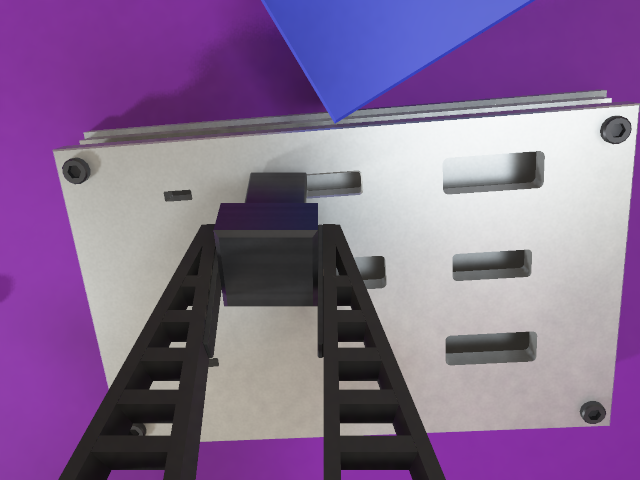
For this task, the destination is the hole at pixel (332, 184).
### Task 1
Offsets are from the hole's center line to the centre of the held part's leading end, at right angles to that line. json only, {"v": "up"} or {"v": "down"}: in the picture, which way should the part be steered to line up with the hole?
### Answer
{"v": "down"}
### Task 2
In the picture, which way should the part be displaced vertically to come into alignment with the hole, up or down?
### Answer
Down
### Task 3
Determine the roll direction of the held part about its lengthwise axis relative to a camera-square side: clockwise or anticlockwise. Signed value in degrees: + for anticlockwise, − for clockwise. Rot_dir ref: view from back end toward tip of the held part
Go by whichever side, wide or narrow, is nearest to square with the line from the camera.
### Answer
8
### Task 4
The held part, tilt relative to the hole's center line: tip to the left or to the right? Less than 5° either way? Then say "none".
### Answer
none
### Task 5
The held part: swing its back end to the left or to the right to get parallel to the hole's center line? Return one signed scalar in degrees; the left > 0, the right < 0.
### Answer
3
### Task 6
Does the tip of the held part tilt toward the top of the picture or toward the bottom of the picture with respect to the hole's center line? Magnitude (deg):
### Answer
up, 18°
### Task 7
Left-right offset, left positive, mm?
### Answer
13.1 mm
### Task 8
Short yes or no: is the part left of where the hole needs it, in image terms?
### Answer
Yes
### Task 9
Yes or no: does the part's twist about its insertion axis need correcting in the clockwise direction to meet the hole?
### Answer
No
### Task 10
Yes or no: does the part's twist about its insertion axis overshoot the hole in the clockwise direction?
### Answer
Yes
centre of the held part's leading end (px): [278, 181]
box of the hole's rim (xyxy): [302, 171, 361, 197]
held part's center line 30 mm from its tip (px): [270, 256]
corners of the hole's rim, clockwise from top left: [302, 176], [360, 171], [361, 193], [304, 197]
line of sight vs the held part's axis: 31°
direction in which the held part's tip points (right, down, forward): [0.00, -0.59, 0.80]
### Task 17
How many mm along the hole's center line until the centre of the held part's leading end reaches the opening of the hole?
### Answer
Hard to tell when looking along the axis: about 0 to 9 mm. A side view would help.
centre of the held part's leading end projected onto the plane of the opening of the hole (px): [279, 180]
